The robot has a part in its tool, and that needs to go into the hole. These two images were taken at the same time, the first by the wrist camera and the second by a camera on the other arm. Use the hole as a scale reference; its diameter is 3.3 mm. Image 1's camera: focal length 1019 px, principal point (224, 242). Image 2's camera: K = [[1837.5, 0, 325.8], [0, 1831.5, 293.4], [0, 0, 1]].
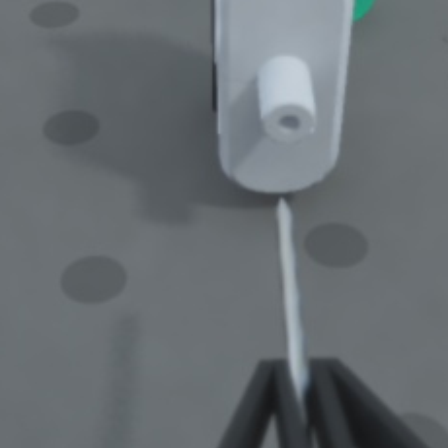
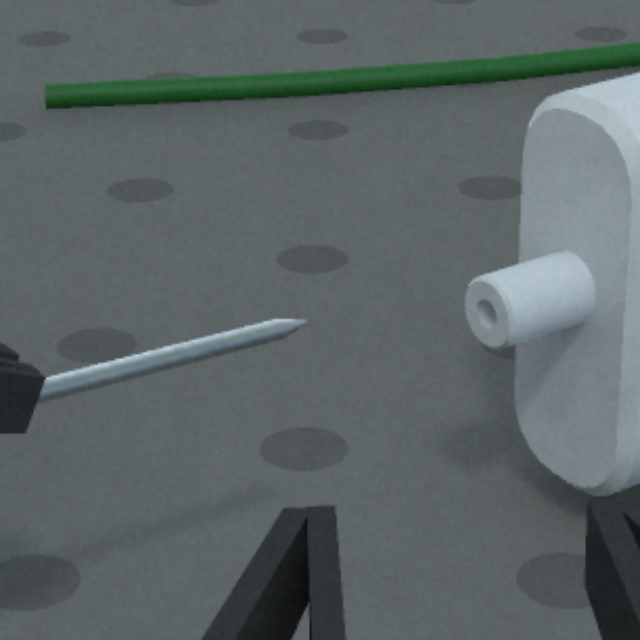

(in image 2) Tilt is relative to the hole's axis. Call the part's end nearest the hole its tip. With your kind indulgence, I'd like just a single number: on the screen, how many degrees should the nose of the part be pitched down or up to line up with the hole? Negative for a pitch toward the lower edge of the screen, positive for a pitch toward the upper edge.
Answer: +2.2°

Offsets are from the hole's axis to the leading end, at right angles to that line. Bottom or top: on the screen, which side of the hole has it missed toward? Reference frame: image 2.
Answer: top

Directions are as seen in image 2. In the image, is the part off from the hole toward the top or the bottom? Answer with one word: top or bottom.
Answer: top
